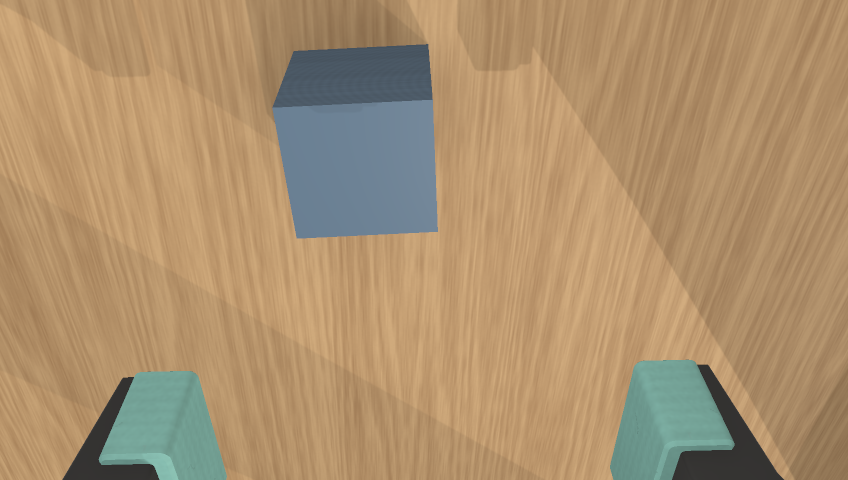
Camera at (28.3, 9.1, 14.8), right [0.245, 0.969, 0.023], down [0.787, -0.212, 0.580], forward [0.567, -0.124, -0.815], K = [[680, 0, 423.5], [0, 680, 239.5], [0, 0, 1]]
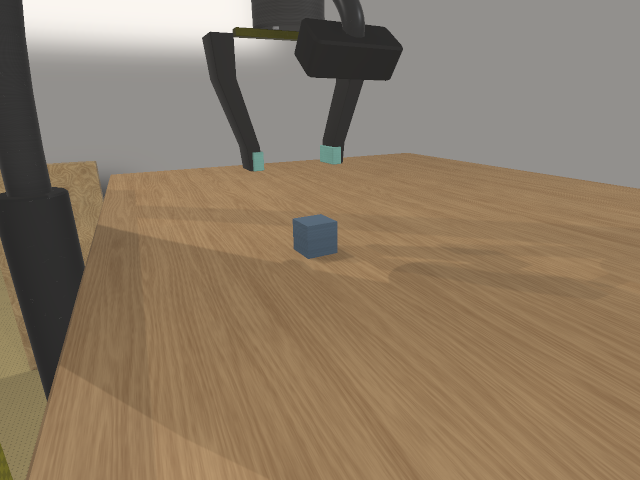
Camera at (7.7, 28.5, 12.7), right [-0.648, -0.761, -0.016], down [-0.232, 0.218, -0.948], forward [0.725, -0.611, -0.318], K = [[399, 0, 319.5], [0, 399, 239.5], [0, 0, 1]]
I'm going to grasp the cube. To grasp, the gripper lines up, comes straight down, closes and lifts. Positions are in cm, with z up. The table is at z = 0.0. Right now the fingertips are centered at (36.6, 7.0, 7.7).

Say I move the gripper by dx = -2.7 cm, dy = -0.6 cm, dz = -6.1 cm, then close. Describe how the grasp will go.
It's held firmly, and lifts cleanly.
